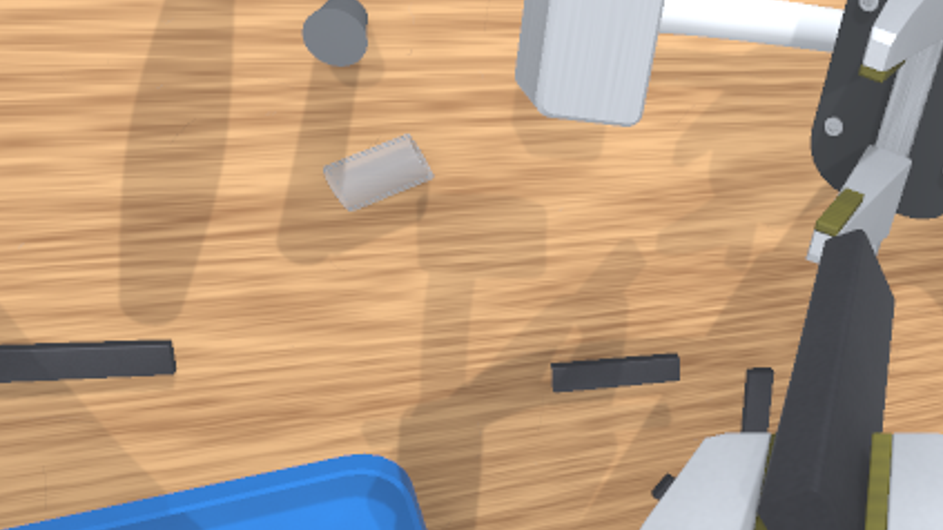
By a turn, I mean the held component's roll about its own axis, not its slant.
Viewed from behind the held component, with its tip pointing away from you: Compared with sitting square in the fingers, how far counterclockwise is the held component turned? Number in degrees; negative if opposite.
19
